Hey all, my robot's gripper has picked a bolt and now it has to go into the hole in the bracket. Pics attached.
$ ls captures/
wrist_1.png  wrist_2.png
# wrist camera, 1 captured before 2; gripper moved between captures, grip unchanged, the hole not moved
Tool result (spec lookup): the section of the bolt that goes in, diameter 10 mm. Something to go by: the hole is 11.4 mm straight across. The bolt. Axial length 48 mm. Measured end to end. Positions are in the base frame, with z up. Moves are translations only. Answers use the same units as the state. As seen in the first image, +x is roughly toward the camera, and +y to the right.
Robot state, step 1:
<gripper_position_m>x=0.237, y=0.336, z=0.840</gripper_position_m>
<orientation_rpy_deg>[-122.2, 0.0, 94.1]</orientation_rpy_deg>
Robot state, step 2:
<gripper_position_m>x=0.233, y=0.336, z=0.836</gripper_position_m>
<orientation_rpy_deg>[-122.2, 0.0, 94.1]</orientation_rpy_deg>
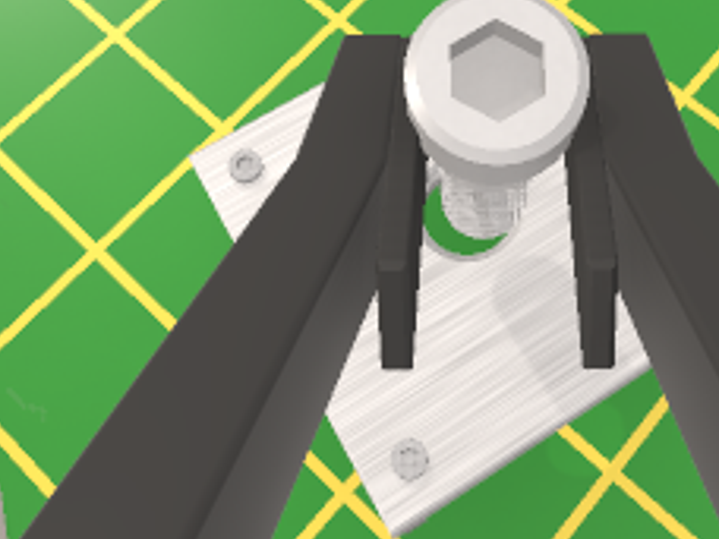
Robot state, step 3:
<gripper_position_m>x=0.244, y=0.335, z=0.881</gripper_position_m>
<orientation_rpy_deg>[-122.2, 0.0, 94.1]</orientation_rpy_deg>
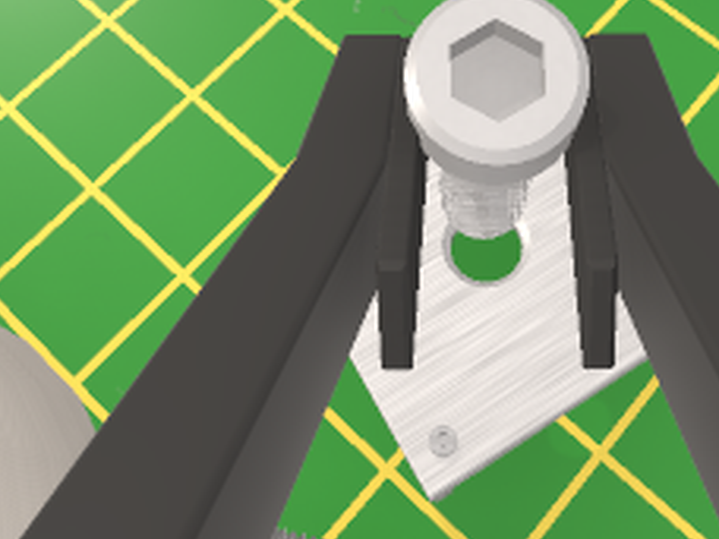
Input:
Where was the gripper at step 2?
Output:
x=0.233, y=0.336, z=0.836
